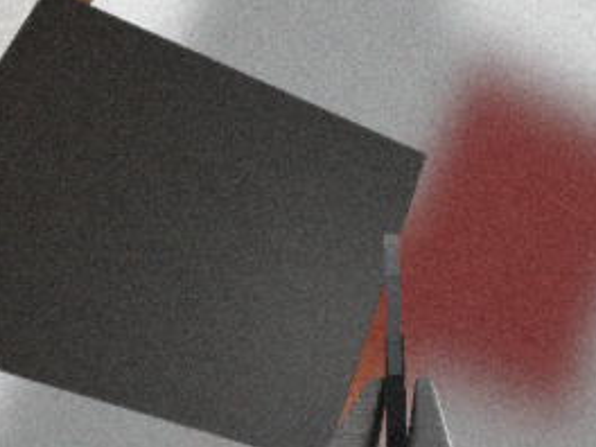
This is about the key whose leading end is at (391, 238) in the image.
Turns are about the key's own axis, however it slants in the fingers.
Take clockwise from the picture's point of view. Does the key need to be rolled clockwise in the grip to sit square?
yes
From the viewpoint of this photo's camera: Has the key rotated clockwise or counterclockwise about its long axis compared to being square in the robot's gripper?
counterclockwise
